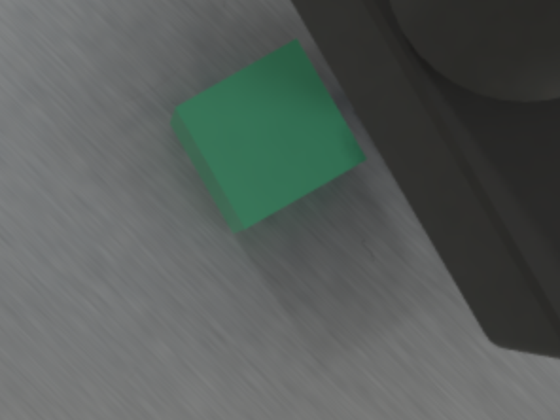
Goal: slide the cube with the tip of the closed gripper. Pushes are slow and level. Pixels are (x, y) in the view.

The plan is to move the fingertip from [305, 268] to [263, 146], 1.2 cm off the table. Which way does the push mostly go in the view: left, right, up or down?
up

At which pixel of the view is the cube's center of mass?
[263, 140]

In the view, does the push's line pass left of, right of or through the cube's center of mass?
Through it

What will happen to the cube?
It slides along with almost no turn.
